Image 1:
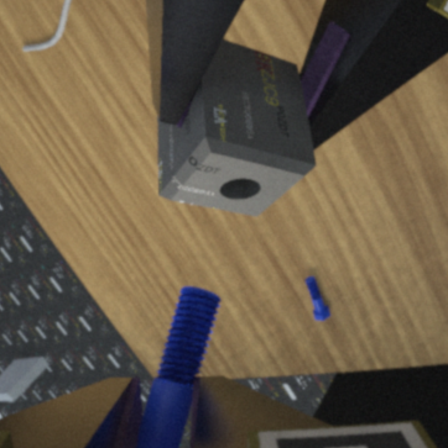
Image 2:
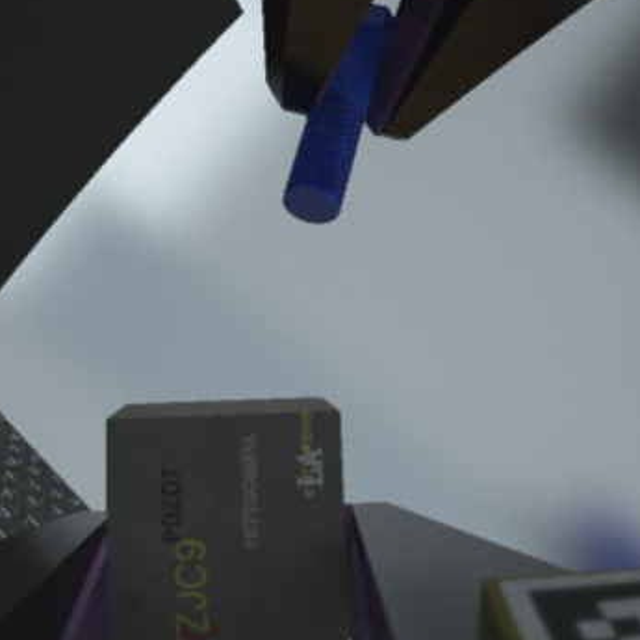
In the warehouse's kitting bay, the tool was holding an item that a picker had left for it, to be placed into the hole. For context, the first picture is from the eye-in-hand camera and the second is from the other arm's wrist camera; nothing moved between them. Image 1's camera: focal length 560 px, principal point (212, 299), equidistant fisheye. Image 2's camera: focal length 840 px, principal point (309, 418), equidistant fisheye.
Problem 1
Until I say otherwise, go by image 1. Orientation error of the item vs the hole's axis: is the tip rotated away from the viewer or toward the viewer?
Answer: Toward

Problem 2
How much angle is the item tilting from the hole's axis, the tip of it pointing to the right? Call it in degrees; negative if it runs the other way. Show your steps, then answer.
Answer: Tip at (201, 293)
20 mm back along its center line: (170, 397)
If it were straight, that would be at (207, 400)
The difference has a component of 37.2 px to the left
At about 5.66 px/mm, that's 37.2 / 5.66 = 6.6 mm
Its tail end leans asin(6.6 / 20) = 19° that way, so its tip points to the right
So: 19

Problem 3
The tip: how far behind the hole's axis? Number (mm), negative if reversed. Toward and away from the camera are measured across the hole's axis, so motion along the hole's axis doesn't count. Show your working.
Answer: Image 1: tip at (201, 293), hole at (240, 189)
Image 2: tip at (310, 207), hole at (222, 415)
Let g be the gap along the axis, d the offset away from image 1's camera, and s the offset to the right in image 1
s ≈ -9.3 mm
In image 1 it looks 18.4 mm out along the axis: 0.86 g + 0.51 d + 0.02 s = 18.4
In image 2 it looks 26.6 mm out along the axis: 0.99 g - 0.15 d + 0.07 s = 26.6
Solving: g = 26.3 mm, d = -7.9 mm
So: -7.9

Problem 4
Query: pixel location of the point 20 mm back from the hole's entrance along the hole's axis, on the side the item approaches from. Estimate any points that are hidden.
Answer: (248, 274)

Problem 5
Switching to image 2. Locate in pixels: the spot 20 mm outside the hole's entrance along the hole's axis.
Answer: (220, 263)

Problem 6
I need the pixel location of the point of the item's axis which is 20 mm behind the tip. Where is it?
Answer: (341, 98)

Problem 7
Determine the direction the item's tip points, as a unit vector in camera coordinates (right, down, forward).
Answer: [-0.22, 0.91, -0.36]

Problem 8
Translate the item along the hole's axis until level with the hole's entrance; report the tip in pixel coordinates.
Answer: (318, 408)

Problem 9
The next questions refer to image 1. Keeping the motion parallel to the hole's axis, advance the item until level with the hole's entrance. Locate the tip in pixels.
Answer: (194, 172)
